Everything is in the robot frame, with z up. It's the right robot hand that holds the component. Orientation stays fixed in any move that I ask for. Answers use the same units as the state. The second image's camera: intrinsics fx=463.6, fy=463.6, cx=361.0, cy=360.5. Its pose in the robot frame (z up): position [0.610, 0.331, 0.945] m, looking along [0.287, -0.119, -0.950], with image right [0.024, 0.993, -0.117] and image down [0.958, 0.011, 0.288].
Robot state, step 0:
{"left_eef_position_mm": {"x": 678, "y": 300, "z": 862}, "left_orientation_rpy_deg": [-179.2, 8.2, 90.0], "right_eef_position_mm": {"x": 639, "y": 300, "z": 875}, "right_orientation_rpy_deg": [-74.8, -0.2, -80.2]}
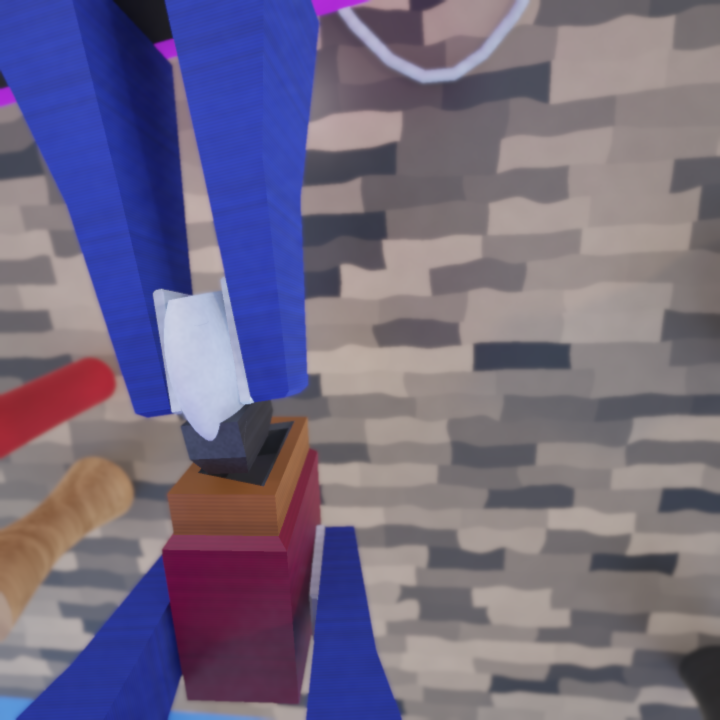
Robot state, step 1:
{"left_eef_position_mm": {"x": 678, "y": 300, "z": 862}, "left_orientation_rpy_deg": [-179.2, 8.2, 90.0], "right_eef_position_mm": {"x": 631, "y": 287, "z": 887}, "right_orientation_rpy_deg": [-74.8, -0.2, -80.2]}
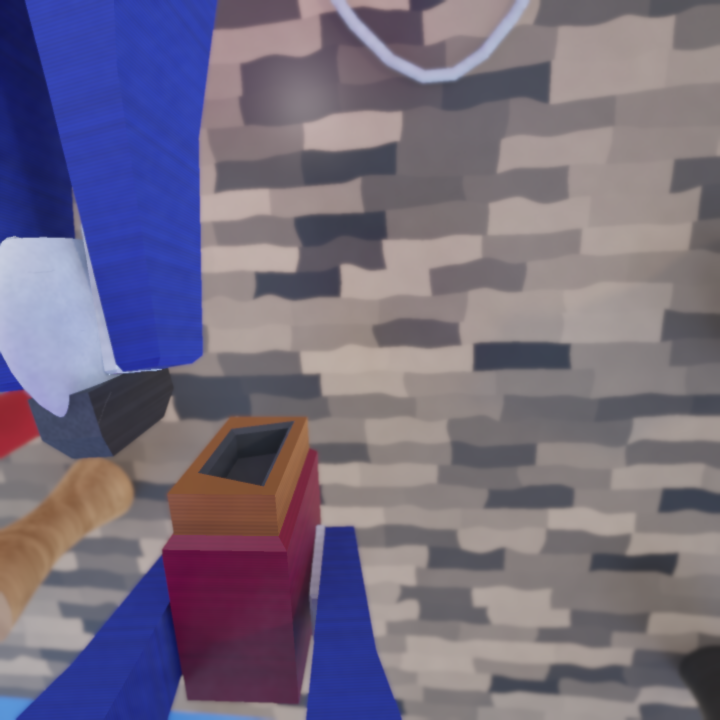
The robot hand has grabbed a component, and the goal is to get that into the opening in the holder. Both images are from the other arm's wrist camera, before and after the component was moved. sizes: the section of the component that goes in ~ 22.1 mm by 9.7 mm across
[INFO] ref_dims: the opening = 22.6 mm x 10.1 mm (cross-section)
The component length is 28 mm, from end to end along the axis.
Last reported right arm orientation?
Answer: [-74.8, -0.2, -80.2]
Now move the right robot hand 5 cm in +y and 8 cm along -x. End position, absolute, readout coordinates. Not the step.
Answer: {"x": 551, "y": 337, "z": 887}
